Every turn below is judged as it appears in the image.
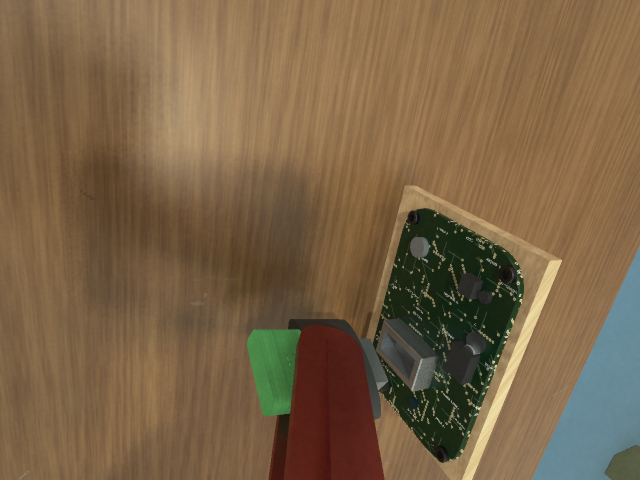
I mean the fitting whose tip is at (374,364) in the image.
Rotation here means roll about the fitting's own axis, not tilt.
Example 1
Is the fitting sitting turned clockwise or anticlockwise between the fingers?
Clockwise
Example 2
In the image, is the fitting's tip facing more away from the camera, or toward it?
Away
